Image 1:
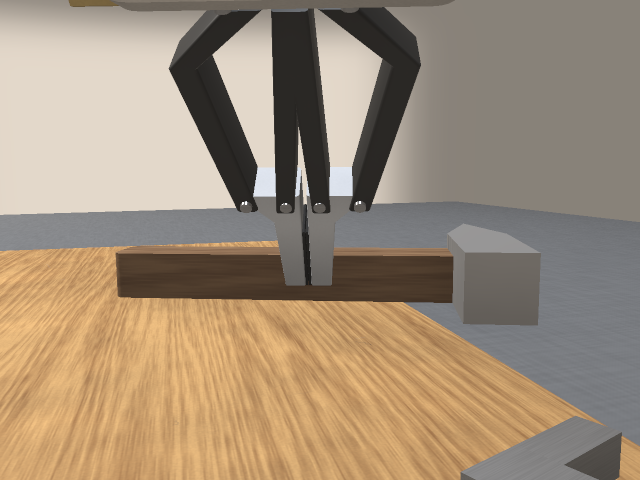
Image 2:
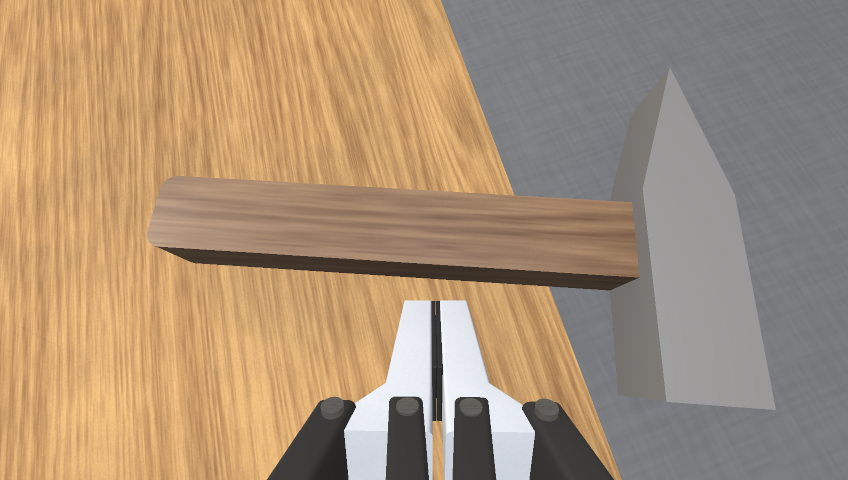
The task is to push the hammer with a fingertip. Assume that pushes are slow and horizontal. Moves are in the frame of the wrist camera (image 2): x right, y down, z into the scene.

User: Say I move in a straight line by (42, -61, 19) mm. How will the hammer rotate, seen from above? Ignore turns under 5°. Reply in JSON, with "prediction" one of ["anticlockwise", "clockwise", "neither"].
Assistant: {"prediction": "clockwise"}

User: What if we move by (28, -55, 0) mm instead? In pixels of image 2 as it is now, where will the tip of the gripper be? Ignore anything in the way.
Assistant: (522, 155)

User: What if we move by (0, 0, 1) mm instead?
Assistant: (435, 322)

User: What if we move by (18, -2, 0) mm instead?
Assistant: (490, 317)
